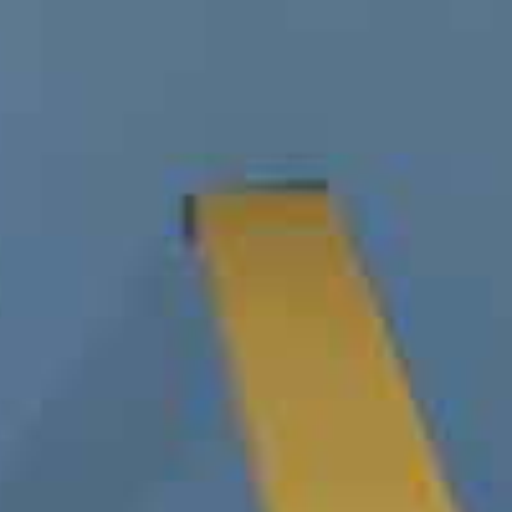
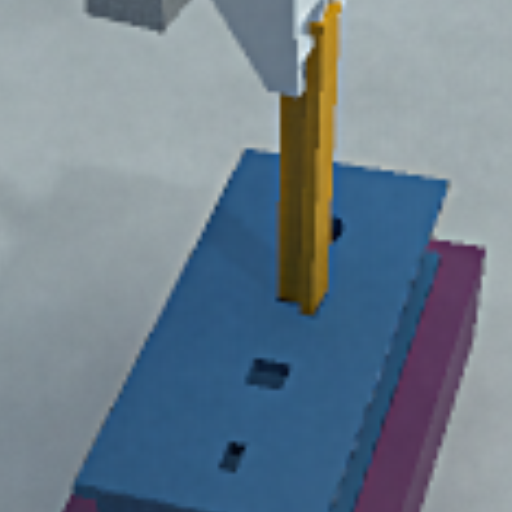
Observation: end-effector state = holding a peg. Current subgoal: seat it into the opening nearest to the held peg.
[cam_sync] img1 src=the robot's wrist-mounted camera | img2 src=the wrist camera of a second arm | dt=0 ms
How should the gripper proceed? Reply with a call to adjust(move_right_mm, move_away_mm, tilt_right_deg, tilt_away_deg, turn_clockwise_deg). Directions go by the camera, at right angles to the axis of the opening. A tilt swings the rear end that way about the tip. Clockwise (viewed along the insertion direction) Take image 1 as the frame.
adjust(0.0, 0.0, 0, 0, -6)
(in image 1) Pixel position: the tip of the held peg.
(258, 252)
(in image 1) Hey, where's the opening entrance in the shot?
(257, 250)
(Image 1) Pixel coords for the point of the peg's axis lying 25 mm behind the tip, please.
(319, 459)
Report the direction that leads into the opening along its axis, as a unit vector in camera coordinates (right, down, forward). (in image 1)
[0.00, -0.38, 0.93]
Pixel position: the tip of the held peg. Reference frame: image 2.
(299, 298)
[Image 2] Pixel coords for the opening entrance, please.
(299, 299)
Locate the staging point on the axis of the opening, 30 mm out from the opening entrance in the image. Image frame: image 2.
(303, 173)
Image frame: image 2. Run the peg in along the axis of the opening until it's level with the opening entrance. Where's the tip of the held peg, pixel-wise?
(299, 299)
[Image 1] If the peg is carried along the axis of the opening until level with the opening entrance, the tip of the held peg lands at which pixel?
(257, 250)
